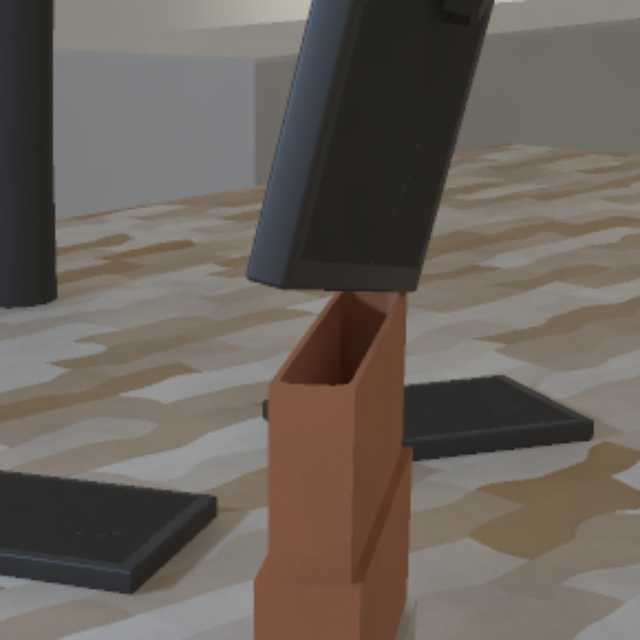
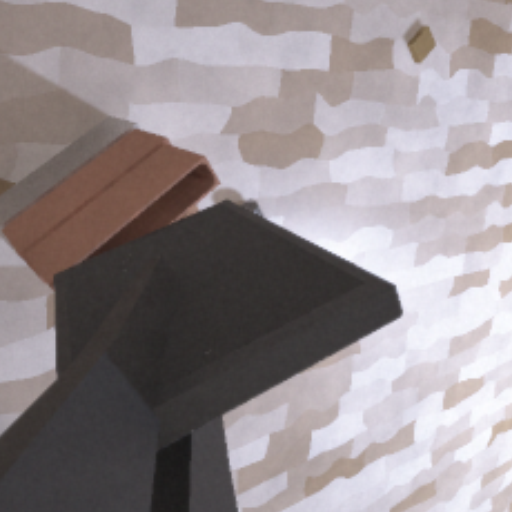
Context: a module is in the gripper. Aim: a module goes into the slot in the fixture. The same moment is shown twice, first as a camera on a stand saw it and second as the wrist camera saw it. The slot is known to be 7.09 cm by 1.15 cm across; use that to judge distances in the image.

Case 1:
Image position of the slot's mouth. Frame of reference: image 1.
(345, 332)
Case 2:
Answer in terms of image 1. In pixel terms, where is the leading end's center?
(338, 287)
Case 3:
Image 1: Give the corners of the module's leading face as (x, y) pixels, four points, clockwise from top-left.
(247, 280), (383, 285), (412, 292), (282, 289)
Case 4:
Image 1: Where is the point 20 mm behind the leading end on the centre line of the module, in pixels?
(366, 176)
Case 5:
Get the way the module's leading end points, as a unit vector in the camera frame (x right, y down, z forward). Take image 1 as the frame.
[-0.21, 0.94, 0.26]
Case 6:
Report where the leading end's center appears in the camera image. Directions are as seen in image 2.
(148, 244)
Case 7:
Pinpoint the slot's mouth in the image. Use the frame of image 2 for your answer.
(141, 230)
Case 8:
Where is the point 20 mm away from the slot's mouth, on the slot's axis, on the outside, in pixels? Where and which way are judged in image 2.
(166, 246)
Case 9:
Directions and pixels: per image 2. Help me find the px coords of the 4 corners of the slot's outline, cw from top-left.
(53, 285), (204, 160), (217, 182), (72, 306)
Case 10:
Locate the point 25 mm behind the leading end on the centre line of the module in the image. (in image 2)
(162, 263)
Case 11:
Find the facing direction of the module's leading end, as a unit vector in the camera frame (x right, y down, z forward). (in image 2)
[-0.31, -0.13, 0.94]
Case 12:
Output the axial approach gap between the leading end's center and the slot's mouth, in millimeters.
8
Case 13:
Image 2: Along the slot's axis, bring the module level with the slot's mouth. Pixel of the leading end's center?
(139, 237)
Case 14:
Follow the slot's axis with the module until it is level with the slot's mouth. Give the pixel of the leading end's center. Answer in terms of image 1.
(337, 329)
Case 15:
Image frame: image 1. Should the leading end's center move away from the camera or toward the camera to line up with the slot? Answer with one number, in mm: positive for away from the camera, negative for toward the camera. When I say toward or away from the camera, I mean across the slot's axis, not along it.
-3
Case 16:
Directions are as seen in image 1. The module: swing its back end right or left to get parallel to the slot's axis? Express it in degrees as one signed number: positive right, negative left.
-13
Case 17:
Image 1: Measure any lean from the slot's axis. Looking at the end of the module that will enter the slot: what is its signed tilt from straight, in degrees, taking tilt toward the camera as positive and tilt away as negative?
8°
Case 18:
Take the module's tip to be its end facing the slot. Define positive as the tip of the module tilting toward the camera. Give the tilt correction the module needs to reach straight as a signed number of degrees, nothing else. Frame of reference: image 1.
-8
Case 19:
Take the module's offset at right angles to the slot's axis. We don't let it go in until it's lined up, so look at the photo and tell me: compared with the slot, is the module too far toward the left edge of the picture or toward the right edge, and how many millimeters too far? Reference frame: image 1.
Toward the left edge, 1 mm
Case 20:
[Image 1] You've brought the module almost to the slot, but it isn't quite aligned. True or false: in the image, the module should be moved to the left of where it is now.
False
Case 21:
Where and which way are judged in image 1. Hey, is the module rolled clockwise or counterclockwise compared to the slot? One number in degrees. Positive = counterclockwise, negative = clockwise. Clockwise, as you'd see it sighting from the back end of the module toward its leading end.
-14
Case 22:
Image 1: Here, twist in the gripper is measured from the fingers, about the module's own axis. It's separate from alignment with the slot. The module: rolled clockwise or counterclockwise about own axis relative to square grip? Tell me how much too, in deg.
14° clockwise
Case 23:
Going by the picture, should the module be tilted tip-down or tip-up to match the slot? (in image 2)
tip-up
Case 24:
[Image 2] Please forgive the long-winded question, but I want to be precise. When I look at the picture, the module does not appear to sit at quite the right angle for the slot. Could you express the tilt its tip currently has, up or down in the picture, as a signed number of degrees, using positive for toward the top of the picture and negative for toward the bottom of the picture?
-5°
